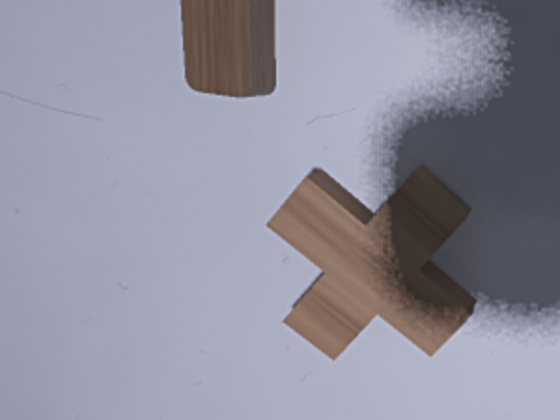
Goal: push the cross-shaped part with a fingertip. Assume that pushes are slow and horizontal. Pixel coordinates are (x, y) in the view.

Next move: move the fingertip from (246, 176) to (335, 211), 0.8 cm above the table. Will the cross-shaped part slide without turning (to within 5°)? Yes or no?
No
